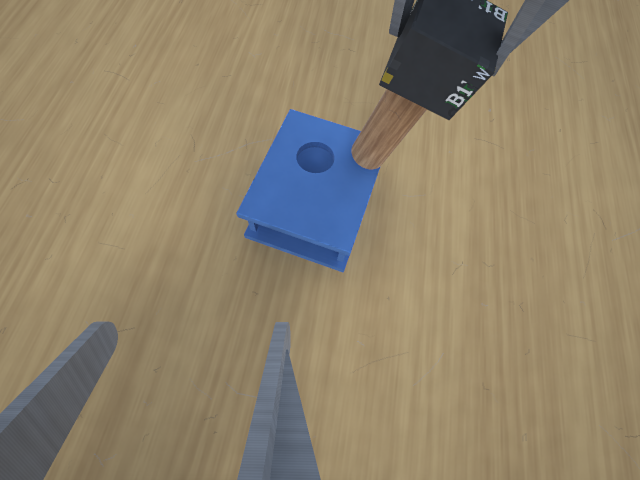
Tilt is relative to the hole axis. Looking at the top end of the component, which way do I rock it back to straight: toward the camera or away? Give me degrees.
Away from the camera, 4°
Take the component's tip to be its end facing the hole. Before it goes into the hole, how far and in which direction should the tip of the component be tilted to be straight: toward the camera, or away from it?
4° toward the camera
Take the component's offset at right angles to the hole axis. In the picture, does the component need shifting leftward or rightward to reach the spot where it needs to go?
It needs shifting leftward.
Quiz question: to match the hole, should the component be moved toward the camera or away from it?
Toward it
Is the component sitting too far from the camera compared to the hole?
Yes
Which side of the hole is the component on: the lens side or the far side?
the far side
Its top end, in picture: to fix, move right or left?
left
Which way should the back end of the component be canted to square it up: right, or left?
It should be canted left.
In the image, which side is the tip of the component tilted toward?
Left
